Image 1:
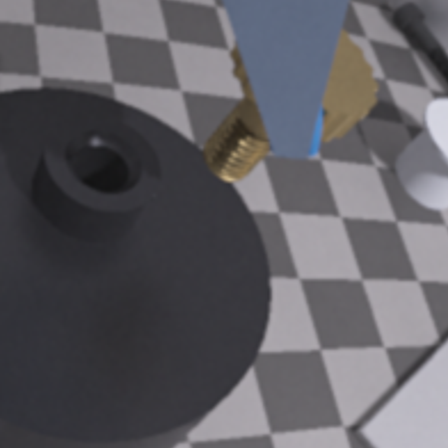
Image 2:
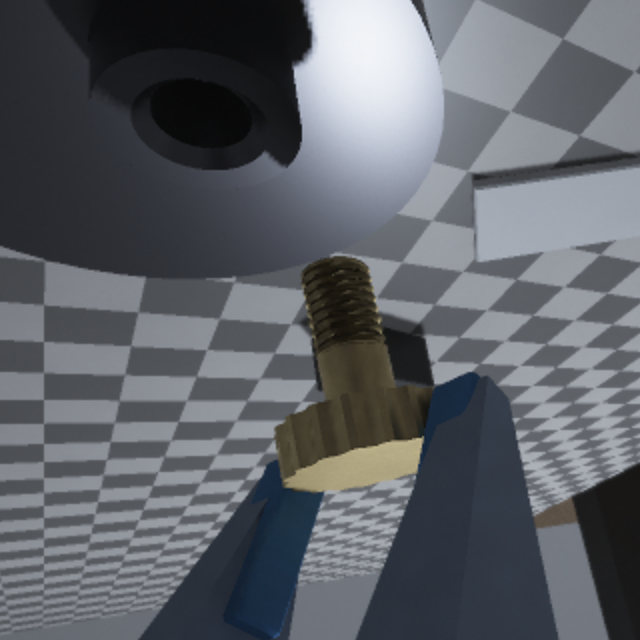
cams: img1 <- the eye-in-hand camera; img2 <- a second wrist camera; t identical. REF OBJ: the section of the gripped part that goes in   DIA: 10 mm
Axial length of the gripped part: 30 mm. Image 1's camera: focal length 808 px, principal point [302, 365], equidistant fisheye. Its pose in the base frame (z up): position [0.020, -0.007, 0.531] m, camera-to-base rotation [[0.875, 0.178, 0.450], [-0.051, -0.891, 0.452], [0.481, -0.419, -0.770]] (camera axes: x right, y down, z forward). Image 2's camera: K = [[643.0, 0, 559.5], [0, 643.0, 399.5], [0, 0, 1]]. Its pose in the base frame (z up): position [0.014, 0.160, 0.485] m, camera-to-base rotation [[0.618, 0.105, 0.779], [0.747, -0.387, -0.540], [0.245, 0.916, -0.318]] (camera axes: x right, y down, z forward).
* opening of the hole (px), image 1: [104, 161]
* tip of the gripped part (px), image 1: [225, 160]
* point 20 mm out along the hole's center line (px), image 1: [139, 91]
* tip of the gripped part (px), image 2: [334, 272]
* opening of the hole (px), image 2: [203, 128]
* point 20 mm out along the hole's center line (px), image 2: [215, 261]
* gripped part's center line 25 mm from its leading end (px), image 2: [369, 431]
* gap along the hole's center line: 13.4 mm
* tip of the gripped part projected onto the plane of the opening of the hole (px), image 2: [323, 198]
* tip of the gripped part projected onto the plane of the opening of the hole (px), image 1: [196, 202]
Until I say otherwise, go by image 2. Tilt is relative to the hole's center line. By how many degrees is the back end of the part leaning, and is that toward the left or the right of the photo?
3°, toward the right.
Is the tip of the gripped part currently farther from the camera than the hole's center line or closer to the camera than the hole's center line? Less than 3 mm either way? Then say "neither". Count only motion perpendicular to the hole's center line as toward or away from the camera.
farther
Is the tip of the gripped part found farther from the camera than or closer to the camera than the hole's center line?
farther
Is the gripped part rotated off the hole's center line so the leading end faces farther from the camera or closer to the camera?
closer
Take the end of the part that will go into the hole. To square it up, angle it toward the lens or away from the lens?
Away from the lens
